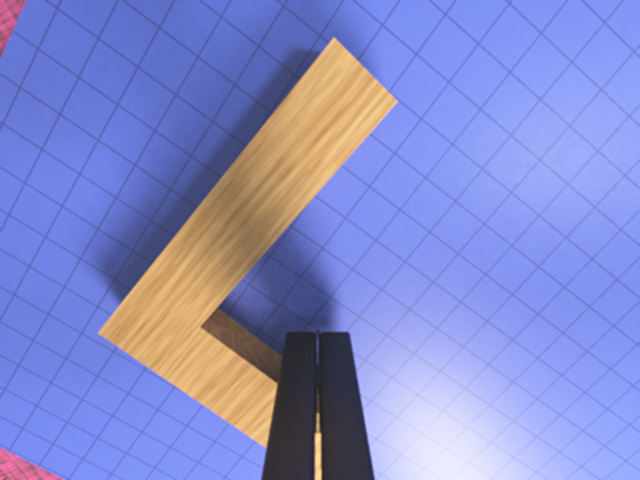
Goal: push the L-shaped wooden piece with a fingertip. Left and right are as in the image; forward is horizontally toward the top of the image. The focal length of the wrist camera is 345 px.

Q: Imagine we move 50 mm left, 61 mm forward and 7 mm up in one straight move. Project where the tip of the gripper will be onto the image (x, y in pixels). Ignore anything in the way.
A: [178, 216]

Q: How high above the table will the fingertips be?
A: 16 mm

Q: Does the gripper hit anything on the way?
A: Yes.
